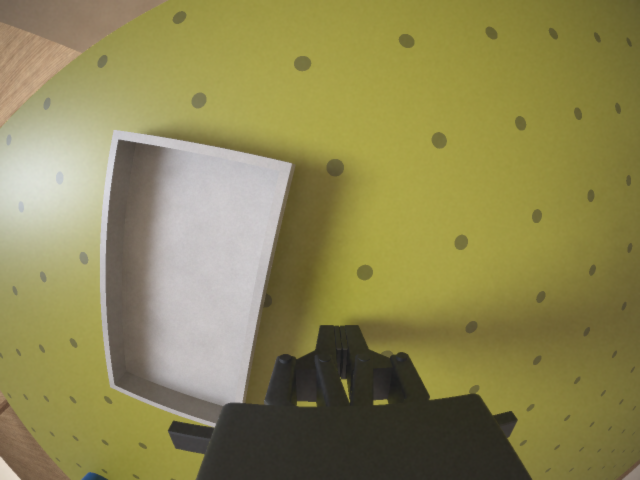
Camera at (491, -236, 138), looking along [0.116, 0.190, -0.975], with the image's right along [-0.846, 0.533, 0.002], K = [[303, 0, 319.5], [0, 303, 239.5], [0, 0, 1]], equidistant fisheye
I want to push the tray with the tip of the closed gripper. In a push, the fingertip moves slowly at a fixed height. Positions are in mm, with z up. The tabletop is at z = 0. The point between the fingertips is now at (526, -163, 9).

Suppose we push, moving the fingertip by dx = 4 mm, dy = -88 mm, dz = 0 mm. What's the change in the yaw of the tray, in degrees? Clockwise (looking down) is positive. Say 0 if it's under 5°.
-23
